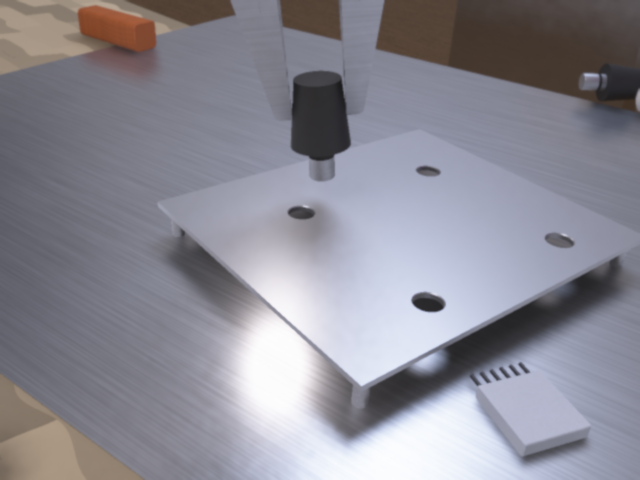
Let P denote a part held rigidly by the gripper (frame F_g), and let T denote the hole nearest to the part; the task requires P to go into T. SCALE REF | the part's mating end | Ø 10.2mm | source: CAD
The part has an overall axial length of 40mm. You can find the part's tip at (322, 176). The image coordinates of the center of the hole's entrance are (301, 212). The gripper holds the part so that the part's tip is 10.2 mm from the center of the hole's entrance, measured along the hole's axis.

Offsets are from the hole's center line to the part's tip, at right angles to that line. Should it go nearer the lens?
Yes

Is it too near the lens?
No

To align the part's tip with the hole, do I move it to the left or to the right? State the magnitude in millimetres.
7.5 mm left

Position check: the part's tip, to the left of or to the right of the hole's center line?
right

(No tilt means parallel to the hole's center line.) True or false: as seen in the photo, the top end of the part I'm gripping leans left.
True
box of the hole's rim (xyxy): [288, 205, 314, 219]
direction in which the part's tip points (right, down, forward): [0.05, 0.85, 0.52]
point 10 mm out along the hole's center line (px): (302, 189)
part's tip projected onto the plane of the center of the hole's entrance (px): (321, 198)
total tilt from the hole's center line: 5°
